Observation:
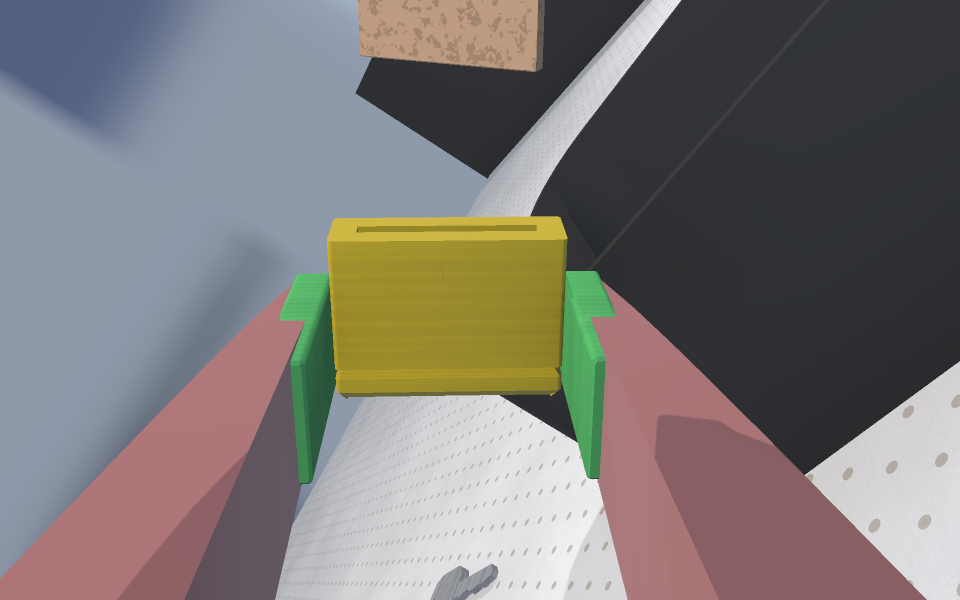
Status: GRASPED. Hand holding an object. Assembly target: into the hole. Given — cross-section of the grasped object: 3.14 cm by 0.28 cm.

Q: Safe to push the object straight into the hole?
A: Not yet. Turn the object 27 degrees counterclockwise, as seen from its back end. Move the object 2 mm away from the camera. Then slide it straight in.
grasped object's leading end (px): (448, 62)
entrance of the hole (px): (447, 228)
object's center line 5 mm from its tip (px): (448, 30)
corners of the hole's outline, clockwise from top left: (357, 226), (536, 224), (538, 230), (356, 232)
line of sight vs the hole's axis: 71 degrees
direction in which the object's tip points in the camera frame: [-0.01, 0.91, 0.41]
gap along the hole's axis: 29 mm
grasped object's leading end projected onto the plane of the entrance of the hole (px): (450, 233)
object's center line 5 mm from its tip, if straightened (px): (448, 30)
